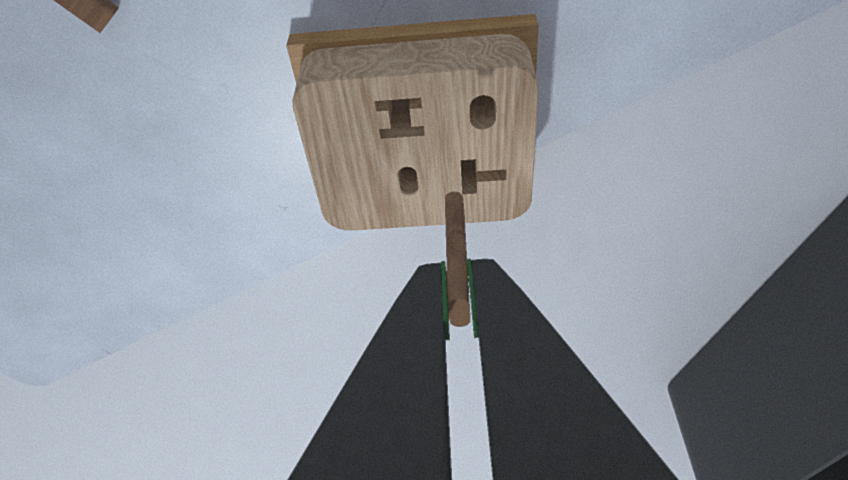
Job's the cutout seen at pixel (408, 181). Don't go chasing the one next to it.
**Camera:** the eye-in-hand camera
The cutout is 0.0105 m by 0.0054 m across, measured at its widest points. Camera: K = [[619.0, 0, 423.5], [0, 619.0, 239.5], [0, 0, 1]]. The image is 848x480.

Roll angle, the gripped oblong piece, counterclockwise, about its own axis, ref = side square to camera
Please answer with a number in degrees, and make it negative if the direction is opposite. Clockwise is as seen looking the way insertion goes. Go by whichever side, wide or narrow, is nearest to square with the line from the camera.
2

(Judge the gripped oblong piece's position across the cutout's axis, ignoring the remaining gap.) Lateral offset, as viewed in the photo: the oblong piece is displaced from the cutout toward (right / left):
Right

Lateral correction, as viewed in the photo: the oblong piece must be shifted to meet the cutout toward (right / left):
Left

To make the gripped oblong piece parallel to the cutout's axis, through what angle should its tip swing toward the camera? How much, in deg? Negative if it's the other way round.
0

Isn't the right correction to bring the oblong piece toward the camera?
No

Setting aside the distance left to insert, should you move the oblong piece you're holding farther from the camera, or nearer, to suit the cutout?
Farther
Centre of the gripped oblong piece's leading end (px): [454, 206]
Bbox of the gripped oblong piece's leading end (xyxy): [444, 191, 464, 220]
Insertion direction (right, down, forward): [-0.01, -0.72, 0.69]
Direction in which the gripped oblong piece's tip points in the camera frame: [0.01, -0.73, 0.69]
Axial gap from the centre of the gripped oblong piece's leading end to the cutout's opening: 29.3 mm
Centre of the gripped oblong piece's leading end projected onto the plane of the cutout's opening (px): [450, 132]
